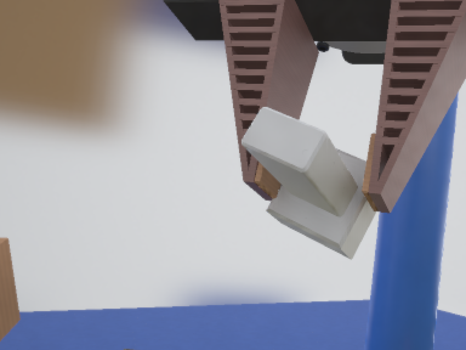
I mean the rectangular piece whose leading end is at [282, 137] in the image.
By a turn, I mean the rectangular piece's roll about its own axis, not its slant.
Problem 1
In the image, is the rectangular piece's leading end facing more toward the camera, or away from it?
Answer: Toward

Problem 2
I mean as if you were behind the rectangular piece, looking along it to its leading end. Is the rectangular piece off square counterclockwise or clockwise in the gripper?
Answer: Counterclockwise

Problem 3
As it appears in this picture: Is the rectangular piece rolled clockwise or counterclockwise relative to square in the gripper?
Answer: Clockwise

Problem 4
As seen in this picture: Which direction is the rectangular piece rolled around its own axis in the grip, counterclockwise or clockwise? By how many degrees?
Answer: Clockwise, 19 degrees

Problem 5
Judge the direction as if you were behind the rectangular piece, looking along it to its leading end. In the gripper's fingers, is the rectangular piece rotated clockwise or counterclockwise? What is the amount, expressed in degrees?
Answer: Counterclockwise, 19 degrees
